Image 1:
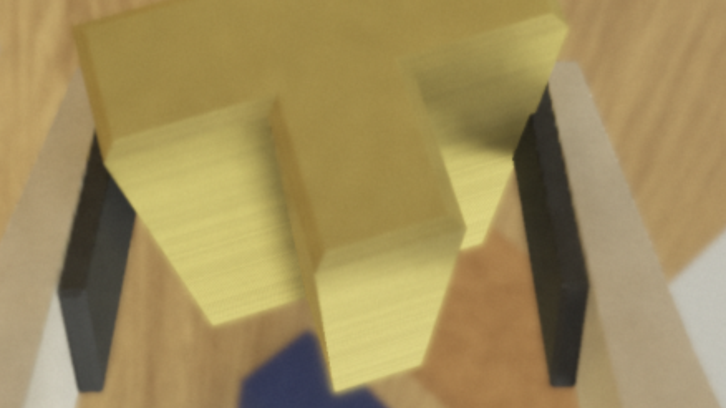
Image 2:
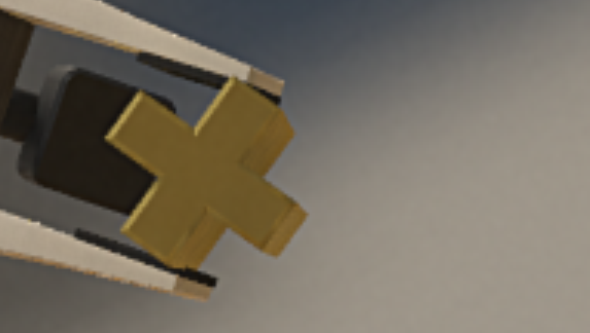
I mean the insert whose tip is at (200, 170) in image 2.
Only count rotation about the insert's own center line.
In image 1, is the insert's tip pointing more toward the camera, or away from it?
away
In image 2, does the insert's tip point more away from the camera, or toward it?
toward
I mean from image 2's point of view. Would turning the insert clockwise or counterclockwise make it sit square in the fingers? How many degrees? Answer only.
counterclockwise, 16°
